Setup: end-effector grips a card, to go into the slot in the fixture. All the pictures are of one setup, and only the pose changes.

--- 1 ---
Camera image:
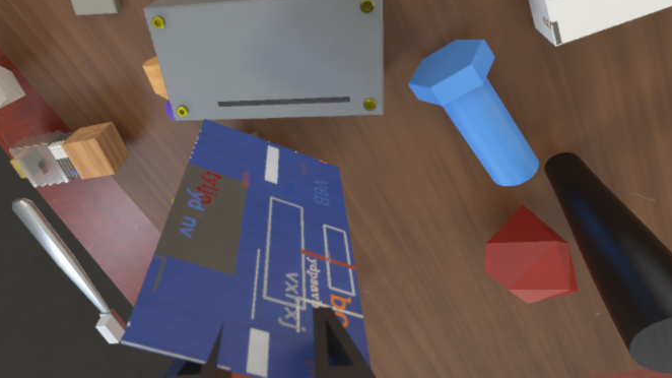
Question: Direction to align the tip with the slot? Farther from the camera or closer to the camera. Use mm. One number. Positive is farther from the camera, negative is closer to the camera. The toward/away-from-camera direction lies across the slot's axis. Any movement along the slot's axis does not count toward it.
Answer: -5.5

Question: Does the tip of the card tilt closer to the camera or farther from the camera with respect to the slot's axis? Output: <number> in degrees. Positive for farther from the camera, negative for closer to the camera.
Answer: +3
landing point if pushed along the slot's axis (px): (283, 114)
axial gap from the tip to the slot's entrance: 22.9 mm

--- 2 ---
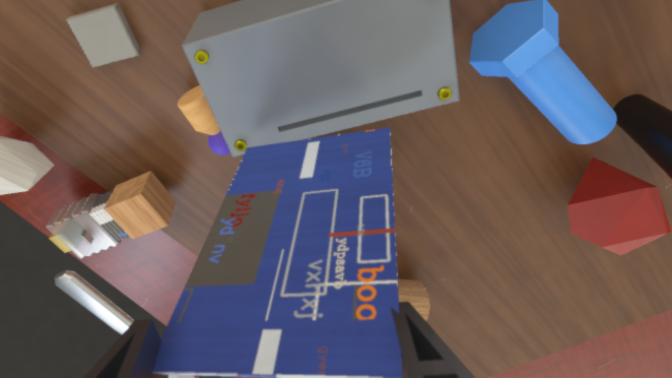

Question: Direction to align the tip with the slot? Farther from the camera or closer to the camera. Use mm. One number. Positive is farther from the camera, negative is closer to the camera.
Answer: -3.4

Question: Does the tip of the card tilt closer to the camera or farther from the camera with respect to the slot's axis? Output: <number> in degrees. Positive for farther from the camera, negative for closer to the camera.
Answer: +2
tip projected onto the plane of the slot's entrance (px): (313, 125)
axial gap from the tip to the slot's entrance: 9.2 mm
